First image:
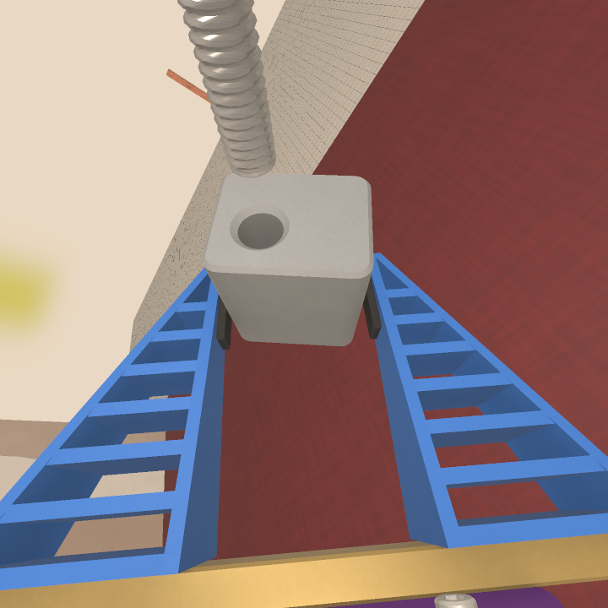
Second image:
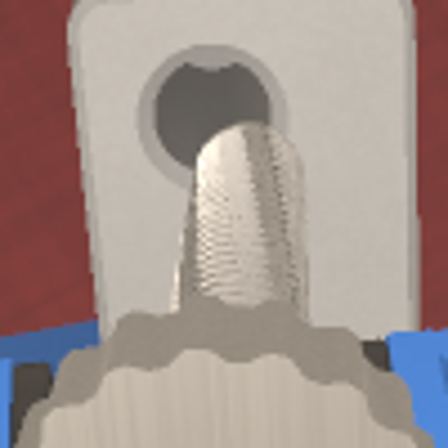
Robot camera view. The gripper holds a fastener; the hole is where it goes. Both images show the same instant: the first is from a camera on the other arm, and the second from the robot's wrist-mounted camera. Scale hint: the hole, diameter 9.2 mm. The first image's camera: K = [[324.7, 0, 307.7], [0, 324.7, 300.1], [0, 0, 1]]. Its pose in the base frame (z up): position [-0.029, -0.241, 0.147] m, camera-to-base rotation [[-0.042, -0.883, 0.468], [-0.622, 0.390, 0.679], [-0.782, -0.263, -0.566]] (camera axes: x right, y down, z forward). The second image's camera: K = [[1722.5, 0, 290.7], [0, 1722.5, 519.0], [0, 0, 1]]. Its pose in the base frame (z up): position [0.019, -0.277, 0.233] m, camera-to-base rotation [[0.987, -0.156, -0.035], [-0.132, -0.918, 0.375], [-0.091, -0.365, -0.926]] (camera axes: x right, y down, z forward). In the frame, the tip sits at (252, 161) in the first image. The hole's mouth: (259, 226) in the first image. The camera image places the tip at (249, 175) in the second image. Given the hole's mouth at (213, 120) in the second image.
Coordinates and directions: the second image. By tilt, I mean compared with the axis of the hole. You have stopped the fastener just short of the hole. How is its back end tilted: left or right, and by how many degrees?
Left, 2°

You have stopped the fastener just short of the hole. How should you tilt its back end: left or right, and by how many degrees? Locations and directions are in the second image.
Right, 2°

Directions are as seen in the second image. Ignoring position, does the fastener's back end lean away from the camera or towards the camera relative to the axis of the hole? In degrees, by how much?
Towards, 1°

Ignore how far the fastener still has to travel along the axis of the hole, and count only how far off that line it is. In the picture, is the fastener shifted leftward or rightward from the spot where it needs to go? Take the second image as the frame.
It's shifted rightward.

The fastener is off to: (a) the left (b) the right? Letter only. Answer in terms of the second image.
b
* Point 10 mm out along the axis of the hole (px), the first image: (251, 186)
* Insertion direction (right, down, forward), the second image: [-0.04, -0.48, 0.88]
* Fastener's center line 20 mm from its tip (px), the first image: (218, 11)
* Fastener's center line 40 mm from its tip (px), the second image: (233, 408)
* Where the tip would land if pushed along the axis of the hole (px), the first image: (263, 216)
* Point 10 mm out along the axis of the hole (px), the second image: (213, 158)
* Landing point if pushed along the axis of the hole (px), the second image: (245, 124)
